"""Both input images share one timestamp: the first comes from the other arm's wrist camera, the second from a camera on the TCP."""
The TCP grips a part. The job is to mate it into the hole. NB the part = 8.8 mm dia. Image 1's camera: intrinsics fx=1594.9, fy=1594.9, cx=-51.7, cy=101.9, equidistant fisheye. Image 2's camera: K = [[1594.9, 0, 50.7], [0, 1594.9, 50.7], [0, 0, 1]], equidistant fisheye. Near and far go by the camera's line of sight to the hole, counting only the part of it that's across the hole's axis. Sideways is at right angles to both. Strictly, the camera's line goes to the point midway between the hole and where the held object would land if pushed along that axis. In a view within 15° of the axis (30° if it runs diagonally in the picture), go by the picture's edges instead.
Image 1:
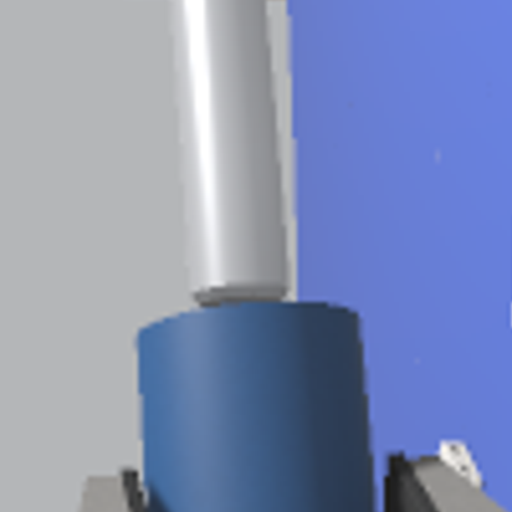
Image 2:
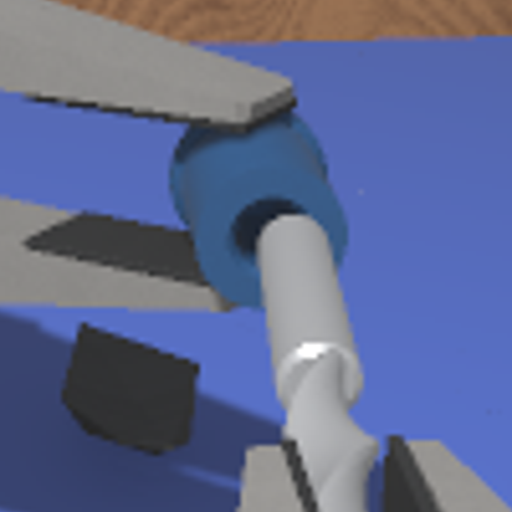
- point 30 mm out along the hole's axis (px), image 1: (219, 8)
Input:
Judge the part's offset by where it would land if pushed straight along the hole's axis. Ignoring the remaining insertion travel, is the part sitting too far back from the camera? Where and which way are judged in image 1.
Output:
Yes.
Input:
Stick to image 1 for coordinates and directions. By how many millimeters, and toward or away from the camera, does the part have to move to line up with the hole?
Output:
2.1 mm toward the camera.
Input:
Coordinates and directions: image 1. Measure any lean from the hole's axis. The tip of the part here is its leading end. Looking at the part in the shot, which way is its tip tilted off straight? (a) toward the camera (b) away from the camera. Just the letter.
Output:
b
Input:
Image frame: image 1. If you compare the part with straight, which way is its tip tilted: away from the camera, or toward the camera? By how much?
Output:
Away from the camera, 4 degrees
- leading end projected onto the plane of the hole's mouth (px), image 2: (289, 238)
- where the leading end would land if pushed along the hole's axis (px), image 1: (243, 336)
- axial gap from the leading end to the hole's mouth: 0.29 cm
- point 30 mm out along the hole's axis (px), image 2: (307, 331)
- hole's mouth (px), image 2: (272, 239)
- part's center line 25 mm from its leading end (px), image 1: (220, 31)
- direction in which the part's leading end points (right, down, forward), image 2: [0.08, -0.22, 0.97]
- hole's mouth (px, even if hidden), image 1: (248, 330)
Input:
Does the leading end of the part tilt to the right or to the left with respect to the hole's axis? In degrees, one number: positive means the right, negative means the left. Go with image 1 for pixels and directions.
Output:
-1
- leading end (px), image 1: (240, 303)
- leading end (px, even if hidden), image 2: (292, 246)
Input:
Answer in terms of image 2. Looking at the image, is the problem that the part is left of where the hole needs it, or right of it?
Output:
It's right of it.
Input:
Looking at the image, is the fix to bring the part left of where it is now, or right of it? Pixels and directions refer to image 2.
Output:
The fix is to bring it left.
